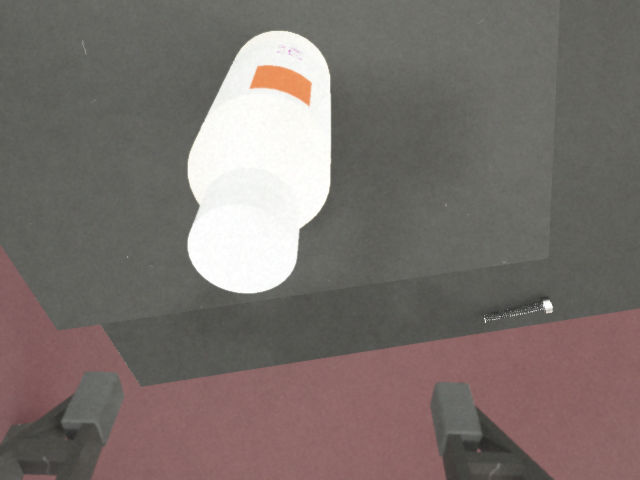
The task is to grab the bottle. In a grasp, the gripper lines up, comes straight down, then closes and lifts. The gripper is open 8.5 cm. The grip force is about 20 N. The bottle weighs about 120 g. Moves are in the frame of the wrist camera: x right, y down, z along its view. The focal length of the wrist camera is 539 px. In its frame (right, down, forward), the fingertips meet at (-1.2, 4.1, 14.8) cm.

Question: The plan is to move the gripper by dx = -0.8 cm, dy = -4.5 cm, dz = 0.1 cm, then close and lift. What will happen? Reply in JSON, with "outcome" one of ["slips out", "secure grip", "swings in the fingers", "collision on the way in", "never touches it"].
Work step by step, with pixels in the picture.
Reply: Open fingertips: (95, 222) and (403, 232)
Their height above the table: 11.9 cm
Way in: clear.
The fingers overlap it by 1.2 cm from their tips.
Width at the pads: 2.7 cm
Once gripped, the pads press on it head-on.
Weight: about 120 g
Center of mass: (269, 133), 0.1 cm horizontally from the middle of where it's gripped
The pads can hold that.
Answer: {"outcome": "secure grip"}

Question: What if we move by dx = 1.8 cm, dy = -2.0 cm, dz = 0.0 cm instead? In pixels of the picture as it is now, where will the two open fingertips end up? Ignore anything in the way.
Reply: (188, 312) and (497, 321)
